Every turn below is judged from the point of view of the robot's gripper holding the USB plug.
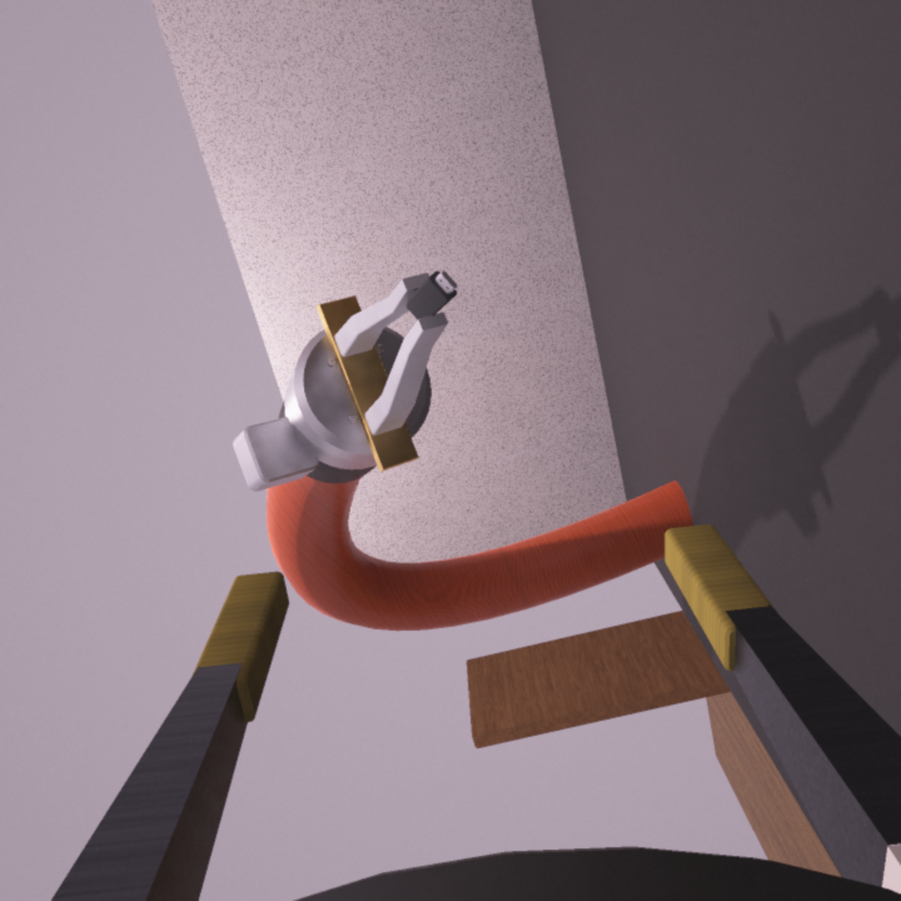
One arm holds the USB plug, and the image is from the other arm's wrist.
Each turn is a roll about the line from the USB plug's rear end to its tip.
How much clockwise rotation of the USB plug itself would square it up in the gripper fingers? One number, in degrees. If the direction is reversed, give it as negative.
-24.2
